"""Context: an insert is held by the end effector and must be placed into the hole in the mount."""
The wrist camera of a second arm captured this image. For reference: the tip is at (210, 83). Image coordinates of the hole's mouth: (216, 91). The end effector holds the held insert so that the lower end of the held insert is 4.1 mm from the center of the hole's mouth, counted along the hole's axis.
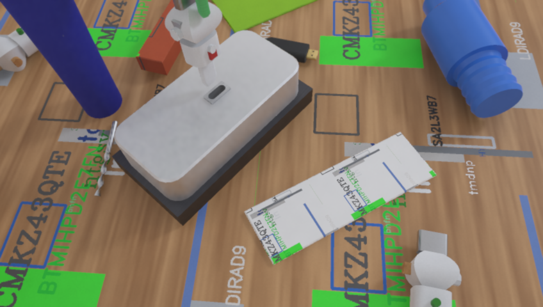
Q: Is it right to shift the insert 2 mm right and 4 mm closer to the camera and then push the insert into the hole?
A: No. Swing the insert's top 11° closer to the camera, pivoting on its tip. Turn it 5° clockwise, as seen from its top. Then make that move, and push it straight in.
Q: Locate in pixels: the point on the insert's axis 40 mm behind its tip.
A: (193, 17)
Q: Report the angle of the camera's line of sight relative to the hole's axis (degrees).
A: 40°
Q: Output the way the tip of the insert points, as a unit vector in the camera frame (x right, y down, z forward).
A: [0.10, 0.65, 0.76]
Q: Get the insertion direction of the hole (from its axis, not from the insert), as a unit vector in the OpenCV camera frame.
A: [0.03, 0.51, 0.86]
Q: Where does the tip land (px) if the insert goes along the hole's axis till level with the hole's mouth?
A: (211, 88)
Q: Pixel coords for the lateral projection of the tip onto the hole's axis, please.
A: (215, 87)
